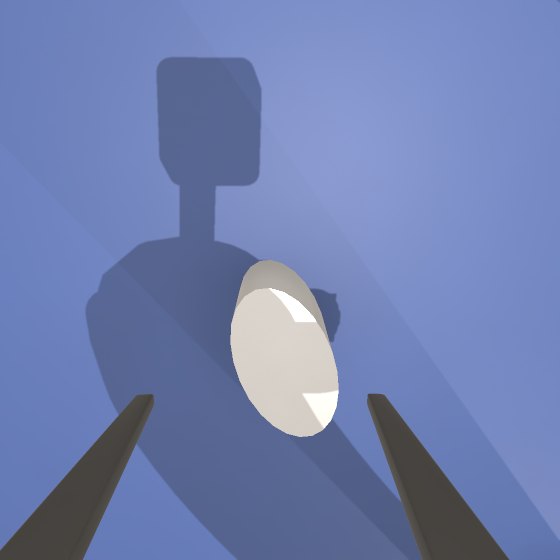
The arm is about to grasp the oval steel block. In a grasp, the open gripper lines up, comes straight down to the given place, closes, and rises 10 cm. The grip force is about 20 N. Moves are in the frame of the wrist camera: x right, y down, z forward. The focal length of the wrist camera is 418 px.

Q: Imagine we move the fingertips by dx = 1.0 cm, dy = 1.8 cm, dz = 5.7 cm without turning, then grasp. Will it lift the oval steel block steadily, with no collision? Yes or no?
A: No

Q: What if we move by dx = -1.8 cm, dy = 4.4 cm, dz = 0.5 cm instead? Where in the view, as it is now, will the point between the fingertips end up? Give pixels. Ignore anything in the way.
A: (208, 529)

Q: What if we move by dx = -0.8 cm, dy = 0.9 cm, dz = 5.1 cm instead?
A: (247, 387)
